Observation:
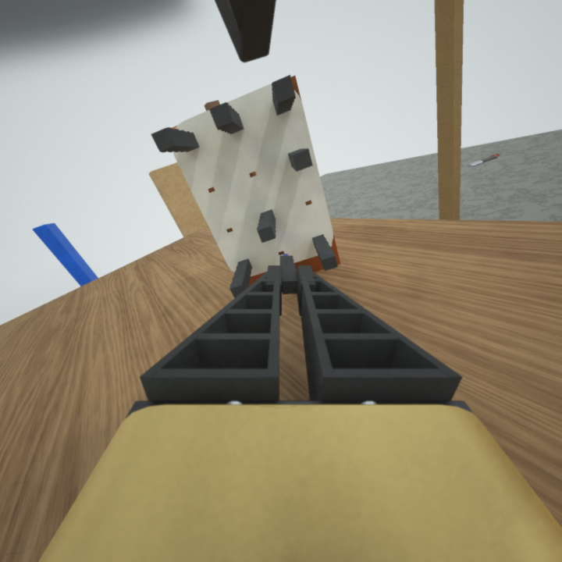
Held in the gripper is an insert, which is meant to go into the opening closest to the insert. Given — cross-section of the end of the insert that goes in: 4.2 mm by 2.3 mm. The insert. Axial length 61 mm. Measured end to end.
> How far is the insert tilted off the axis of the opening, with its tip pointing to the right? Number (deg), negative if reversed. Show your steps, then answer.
Tip at (285,255)
50 mm back along its center line: (289,280)
If it were straight, that would be at (288,285)
The difference has a component of 1.1 px to the right
At about 1.59 px/mm, that's 1.1 / 1.59 = 0.7 mm
Its rear end leans asin(0.7 / 50) = 1° that way, so its tip points to the left
Answer: -1
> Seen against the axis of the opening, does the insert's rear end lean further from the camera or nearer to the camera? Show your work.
If it were straight, the insert would be seen about 22° from end-on
It's seen about 19° from end-on
Its rear end leans 22 - 19 = 3° nearer to the camera, so its tip points further from the camera
Answer: Nearer
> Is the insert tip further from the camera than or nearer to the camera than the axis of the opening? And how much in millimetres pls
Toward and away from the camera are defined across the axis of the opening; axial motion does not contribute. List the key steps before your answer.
Tip at (285,255), opening at (281,253)
Gap along the axis ≈ 7.0 mm
Pushed straight in, it lands at (285,251)
Its miss has a component of 0.9 px nearer to the camera
Scale that way ≈ 1.11 px/mm
Offset = 0.9 / 1.11 = 0.8 mm
Answer: Nearer, 0.8 mm
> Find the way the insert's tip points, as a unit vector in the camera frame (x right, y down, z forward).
[-0.03, -0.41, 0.91]
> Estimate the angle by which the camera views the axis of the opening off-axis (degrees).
22 degrees
